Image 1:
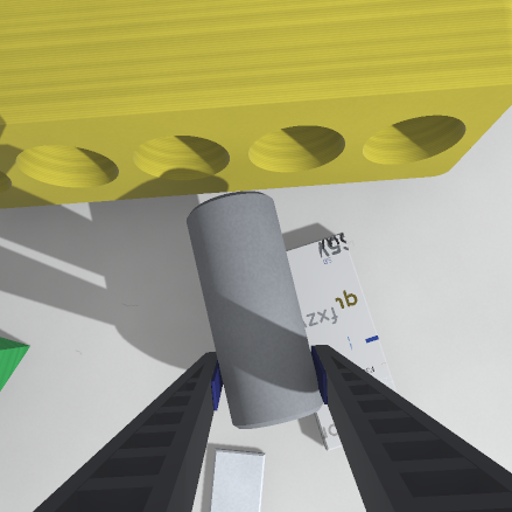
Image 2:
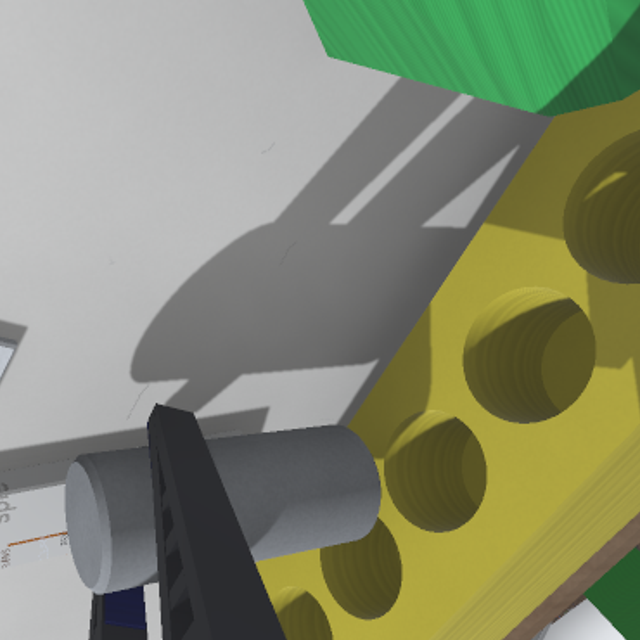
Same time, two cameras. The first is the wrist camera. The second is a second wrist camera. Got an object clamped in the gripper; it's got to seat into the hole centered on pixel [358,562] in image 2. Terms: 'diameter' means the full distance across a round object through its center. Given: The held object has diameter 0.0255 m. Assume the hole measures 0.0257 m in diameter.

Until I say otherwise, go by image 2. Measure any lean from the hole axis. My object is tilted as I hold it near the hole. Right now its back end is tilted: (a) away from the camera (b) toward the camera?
a
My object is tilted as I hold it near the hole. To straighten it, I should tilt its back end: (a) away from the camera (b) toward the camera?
b
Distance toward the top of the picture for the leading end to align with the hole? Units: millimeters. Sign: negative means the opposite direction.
-18.2
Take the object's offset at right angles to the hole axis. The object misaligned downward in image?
No
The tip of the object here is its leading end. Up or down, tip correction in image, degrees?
Down 6°
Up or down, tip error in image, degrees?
Up 6°
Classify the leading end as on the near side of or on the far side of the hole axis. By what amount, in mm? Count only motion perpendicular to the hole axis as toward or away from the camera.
Near side, 10.3 mm
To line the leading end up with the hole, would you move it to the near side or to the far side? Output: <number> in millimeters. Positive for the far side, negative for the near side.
10.3
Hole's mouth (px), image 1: x=296, y=151
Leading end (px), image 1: x=229, y=209
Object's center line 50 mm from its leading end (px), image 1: x=270, y=381
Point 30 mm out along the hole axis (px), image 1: x=304, y=262
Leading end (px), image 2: x=344, y=481
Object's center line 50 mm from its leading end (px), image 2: x=133, y=516
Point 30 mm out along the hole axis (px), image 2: x=257, y=574
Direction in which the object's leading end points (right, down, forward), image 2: [0.91, -0.07, 0.41]
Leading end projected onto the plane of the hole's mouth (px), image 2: x=381, y=480
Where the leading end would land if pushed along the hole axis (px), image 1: x=227, y=170
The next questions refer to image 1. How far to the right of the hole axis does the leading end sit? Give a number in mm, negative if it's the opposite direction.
-19.4
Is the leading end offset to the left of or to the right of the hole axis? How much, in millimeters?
Left, 19.4 mm
